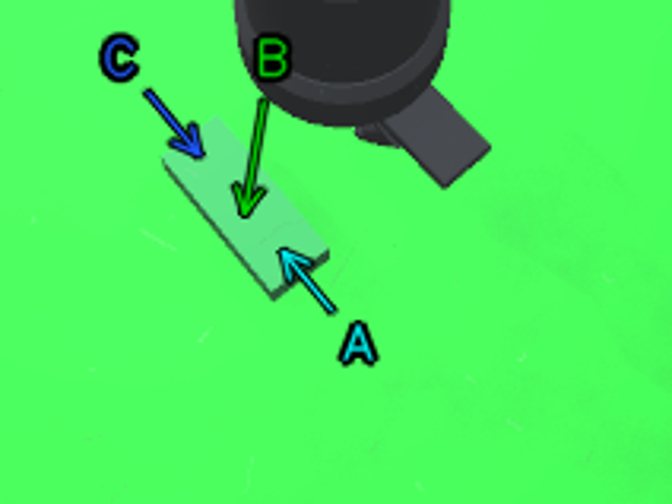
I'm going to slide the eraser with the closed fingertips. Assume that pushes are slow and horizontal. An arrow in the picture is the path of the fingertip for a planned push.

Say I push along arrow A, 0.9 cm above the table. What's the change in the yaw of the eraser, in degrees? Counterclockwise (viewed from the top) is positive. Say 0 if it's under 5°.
0
